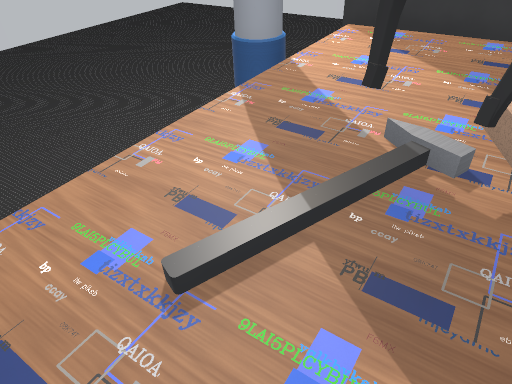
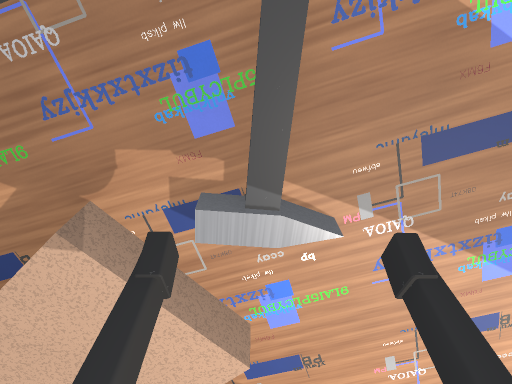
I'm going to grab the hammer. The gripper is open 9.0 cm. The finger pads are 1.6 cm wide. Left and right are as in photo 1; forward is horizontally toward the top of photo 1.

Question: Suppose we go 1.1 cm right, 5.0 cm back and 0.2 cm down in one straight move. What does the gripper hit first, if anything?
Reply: Nothing
